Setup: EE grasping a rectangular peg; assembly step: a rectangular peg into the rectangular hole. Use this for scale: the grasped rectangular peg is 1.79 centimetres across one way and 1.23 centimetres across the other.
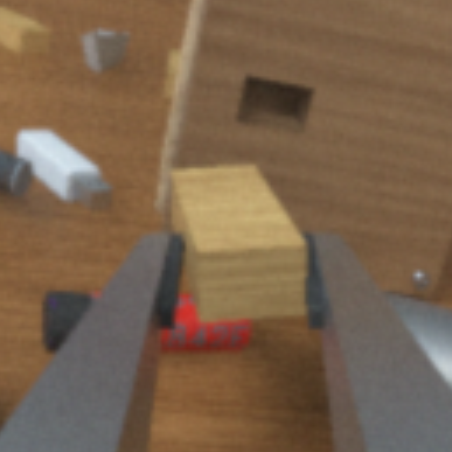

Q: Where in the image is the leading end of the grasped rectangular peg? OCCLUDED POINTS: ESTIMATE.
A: (213, 195)

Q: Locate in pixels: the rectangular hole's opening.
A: (274, 105)

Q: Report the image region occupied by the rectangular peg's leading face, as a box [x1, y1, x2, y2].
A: [170, 165, 254, 225]

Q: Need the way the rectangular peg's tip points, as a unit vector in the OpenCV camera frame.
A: [-0.16, -0.37, 0.92]

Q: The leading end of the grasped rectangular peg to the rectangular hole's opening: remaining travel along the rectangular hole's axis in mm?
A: Can't tell exactly at this size: about 51 to 77 mm. A closer look would settle it.

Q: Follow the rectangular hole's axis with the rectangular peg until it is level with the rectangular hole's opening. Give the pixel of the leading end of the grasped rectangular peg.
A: (208, 112)

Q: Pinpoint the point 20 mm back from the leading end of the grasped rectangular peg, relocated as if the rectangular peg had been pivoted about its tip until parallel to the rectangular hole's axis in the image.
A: (215, 234)

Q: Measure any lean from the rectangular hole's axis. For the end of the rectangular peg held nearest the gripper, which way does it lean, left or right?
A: right

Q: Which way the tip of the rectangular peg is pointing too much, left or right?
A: It points too much to the left.

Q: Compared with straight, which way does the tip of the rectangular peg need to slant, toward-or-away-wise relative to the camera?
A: Toward the camera

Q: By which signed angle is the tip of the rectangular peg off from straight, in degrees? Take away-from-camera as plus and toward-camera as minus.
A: +4°

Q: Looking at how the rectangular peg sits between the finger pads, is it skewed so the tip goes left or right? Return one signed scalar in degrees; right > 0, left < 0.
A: -9

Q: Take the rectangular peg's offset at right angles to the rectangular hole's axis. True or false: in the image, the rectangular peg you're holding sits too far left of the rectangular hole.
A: True

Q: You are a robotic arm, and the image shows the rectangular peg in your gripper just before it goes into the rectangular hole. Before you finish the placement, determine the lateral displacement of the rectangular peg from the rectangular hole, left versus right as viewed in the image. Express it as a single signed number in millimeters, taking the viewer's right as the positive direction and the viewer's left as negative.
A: -18 mm

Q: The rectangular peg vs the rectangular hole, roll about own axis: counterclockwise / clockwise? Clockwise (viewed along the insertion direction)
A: counterclockwise

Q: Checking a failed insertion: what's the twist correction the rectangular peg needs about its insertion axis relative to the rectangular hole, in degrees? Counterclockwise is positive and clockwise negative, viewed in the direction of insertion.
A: -12°
